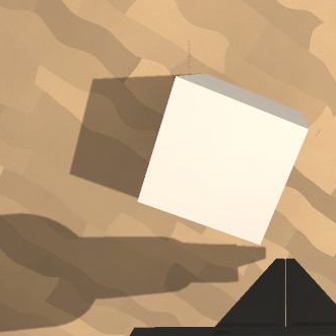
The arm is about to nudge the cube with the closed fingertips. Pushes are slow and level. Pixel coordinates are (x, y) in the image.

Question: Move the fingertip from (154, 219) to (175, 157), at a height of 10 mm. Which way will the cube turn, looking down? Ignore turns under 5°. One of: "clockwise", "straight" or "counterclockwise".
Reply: clockwise
